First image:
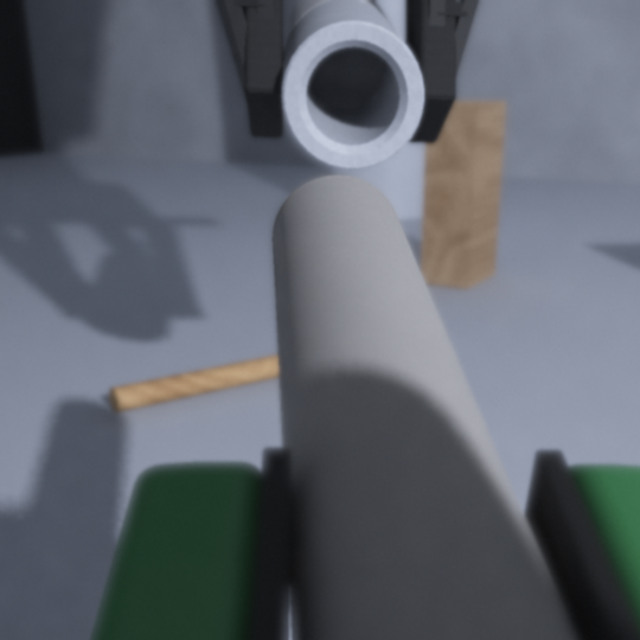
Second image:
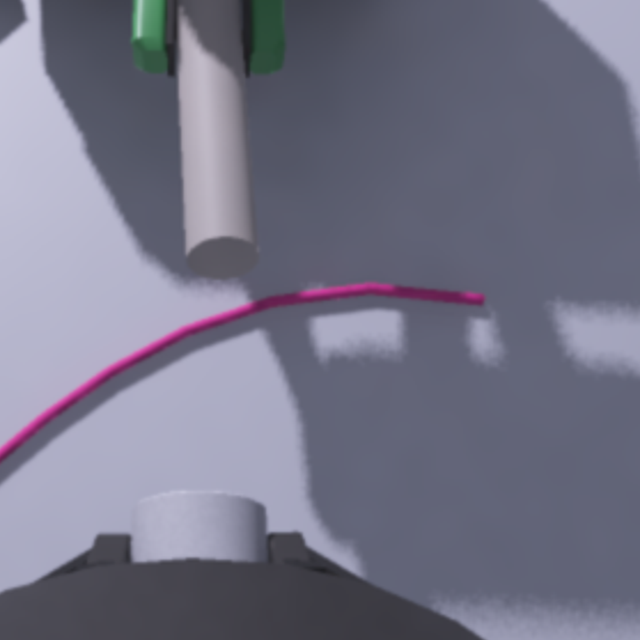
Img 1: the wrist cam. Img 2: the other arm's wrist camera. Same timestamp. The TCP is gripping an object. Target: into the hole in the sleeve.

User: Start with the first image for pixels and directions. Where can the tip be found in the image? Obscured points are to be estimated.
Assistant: (336, 239)
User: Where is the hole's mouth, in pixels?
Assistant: (353, 99)
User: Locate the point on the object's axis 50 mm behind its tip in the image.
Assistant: (408, 550)
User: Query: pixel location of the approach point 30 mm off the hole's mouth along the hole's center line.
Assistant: (368, 151)
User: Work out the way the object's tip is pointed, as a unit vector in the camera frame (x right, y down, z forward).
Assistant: [-0.11, -0.54, 0.83]
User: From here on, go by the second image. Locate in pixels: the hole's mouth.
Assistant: (199, 509)
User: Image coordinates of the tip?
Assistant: (223, 259)
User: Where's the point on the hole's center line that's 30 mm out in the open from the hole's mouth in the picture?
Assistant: (198, 345)
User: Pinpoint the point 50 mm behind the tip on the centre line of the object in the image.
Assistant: (210, 54)
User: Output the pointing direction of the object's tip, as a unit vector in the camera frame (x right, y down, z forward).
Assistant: [0.05, 0.95, -0.31]
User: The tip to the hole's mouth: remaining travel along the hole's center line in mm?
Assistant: 50.4 mm
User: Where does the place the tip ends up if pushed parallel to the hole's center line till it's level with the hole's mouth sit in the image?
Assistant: (227, 516)
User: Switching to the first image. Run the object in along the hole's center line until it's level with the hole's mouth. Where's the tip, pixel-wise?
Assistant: (322, 124)
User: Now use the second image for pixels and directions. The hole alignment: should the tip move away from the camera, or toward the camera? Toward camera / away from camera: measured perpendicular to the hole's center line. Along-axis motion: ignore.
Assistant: Toward
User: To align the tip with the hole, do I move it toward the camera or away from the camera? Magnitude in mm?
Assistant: Toward, 4.0 mm
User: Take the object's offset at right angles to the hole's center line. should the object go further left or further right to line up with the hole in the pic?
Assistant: further left
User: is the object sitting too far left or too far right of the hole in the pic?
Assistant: too far right
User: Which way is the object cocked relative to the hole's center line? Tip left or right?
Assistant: Right
